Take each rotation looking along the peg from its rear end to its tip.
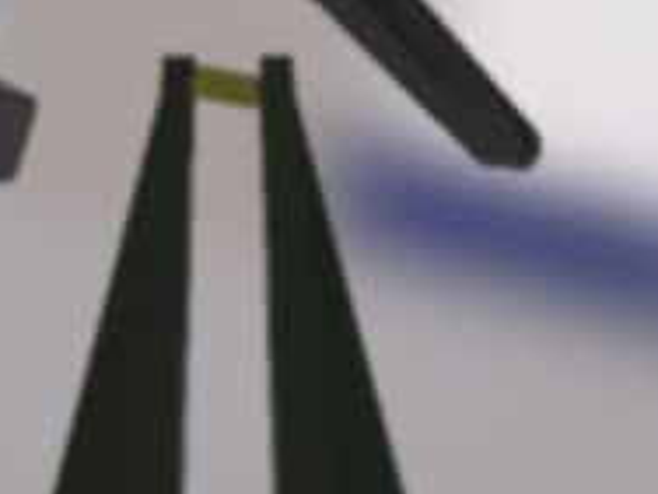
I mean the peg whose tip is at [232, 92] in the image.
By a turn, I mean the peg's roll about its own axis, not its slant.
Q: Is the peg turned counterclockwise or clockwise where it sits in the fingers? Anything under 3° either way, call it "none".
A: Clockwise
